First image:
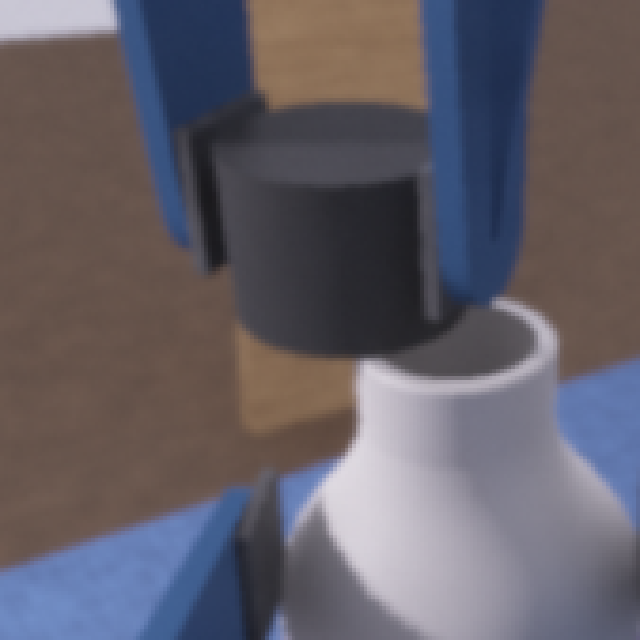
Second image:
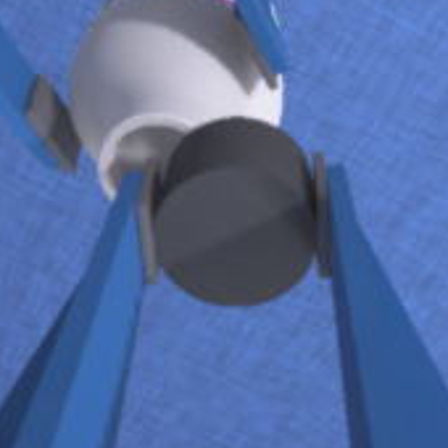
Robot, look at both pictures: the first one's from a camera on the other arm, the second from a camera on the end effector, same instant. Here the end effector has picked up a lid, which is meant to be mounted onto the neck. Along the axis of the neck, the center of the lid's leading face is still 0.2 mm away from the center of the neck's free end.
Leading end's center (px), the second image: [238, 182]
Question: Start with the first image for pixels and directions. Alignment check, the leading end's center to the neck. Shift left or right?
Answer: Right
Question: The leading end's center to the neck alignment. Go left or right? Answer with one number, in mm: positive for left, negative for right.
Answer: -12.1
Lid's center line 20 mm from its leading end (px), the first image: [341, 150]
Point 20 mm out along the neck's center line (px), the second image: [146, 224]
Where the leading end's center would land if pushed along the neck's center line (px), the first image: [354, 305]
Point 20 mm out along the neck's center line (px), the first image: [450, 180]
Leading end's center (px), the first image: [354, 304]
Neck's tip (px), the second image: [158, 170]
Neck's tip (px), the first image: [456, 339]
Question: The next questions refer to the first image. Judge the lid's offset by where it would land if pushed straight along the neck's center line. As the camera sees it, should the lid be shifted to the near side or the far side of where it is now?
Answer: the near side
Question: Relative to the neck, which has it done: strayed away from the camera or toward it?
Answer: away
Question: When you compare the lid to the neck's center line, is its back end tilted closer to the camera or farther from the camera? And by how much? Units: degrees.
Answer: 0 degrees
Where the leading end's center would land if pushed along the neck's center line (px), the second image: [238, 181]
